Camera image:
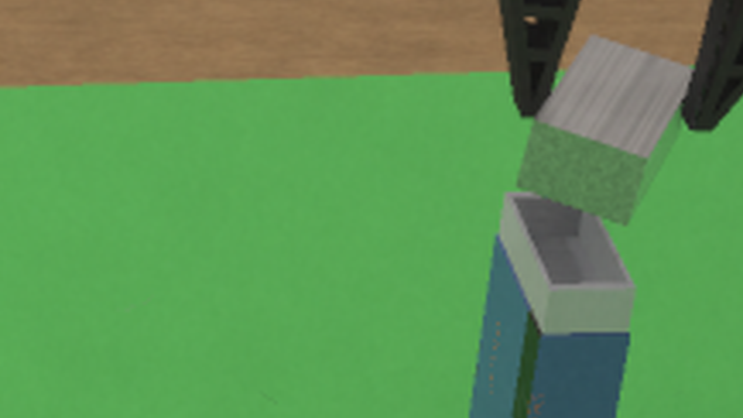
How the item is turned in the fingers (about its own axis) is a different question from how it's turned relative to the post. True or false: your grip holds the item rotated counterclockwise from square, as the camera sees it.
False

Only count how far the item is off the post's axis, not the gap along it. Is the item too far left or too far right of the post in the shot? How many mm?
Right, 3 mm

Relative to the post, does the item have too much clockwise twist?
Yes.

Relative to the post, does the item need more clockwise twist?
No.

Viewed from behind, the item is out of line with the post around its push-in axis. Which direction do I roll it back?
Counterclockwise

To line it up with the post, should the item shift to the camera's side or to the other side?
the camera's side

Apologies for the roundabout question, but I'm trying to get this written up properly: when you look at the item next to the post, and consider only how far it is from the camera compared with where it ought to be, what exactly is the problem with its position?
It's too far from the camera

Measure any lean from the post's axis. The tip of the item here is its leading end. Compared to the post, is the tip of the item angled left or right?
Left.

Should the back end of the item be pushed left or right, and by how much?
Left, 6°

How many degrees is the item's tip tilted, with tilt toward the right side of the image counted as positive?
-6°
